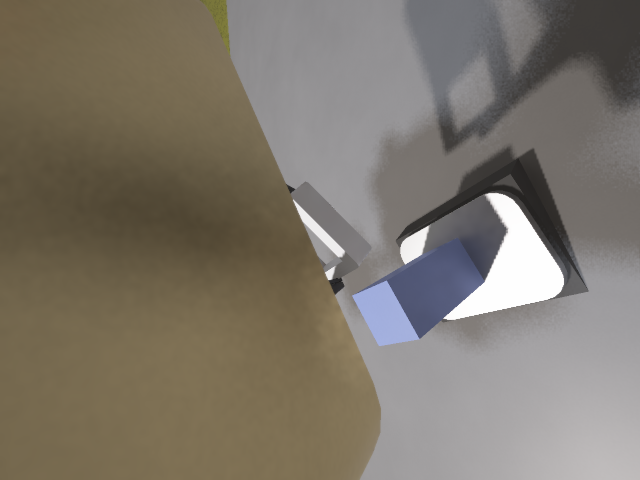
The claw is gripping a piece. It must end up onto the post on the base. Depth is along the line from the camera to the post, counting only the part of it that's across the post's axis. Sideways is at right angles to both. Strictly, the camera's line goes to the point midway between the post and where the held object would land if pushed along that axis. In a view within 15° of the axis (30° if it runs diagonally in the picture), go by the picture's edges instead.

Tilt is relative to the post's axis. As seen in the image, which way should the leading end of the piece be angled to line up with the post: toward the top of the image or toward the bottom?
bottom
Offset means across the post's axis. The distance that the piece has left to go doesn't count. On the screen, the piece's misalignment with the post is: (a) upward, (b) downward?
(a) upward
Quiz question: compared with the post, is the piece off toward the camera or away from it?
Away from it
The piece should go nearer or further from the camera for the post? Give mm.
Nearer, 1.6 mm.
